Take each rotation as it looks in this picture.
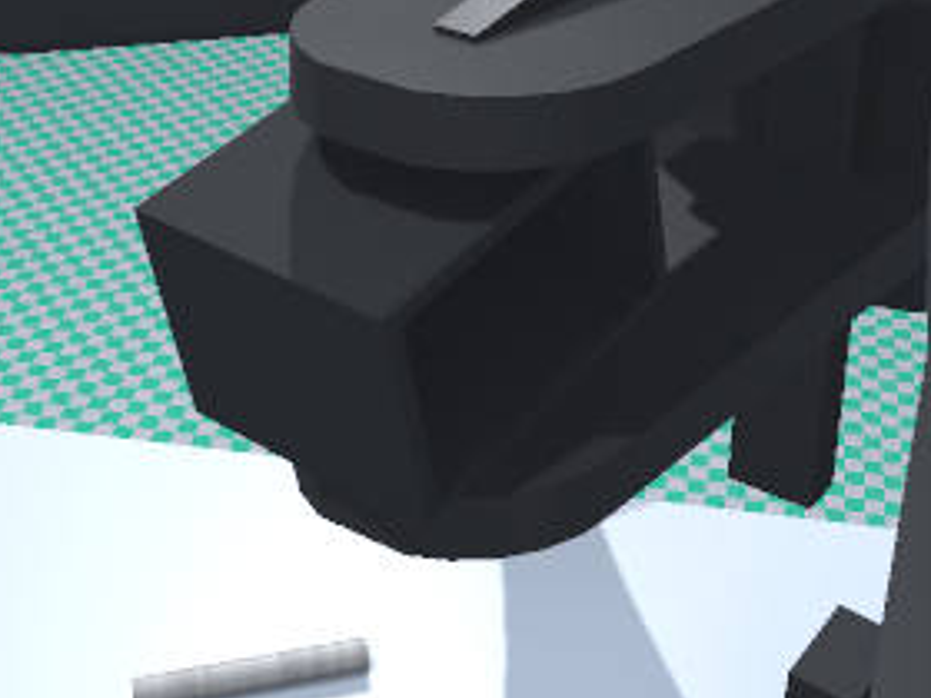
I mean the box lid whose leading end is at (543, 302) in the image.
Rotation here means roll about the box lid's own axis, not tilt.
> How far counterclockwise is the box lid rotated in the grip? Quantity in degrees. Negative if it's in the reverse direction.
15.0
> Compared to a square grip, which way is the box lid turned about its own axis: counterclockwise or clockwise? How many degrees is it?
15.0° counterclockwise
